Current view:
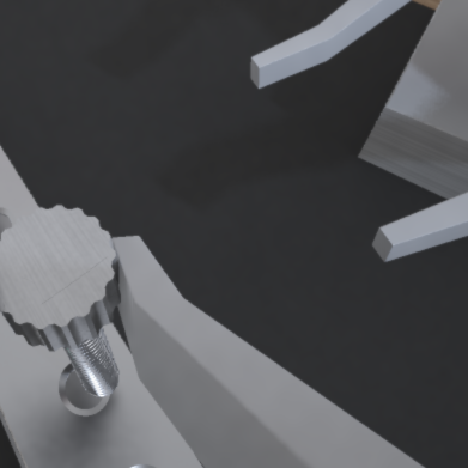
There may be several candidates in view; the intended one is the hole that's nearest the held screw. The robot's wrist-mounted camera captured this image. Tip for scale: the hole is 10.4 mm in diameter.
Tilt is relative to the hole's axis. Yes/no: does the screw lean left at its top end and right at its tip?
yes
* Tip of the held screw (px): [100, 377]
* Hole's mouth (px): [84, 386]
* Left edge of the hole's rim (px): [64, 384]
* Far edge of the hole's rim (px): [85, 365]
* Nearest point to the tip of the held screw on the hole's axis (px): [84, 377]
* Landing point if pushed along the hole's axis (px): [100, 386]
